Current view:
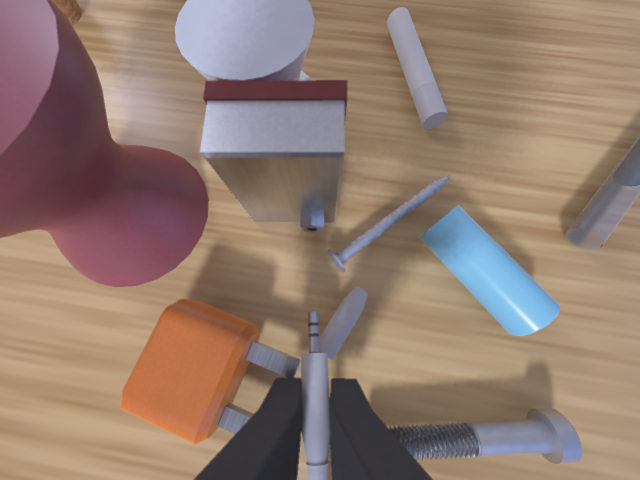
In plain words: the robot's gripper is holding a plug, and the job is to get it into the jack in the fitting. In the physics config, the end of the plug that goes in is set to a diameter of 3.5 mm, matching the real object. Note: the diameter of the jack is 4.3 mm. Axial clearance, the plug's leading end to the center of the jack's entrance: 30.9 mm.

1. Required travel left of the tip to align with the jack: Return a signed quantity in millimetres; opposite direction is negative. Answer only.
1
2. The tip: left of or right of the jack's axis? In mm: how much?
Right, 1 mm
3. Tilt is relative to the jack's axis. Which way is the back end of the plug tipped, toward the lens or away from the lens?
Toward the lens
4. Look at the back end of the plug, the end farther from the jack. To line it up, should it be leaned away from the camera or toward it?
Away
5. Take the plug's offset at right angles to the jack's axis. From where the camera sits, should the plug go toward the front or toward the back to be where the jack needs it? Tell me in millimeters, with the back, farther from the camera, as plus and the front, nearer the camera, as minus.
+3 mm
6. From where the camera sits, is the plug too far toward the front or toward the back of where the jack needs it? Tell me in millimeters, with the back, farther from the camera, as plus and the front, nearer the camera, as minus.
-3 mm
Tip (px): [312, 311]
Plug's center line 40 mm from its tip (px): [317, 452]
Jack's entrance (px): [312, 229]
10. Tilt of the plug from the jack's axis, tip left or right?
Left
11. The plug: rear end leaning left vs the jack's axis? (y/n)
No
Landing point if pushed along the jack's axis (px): [314, 226]
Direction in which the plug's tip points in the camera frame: [-0.04, -0.89, 0.45]
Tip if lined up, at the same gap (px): [310, 311]
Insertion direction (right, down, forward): [0.01, -0.97, 0.26]
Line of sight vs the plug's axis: 78 degrees
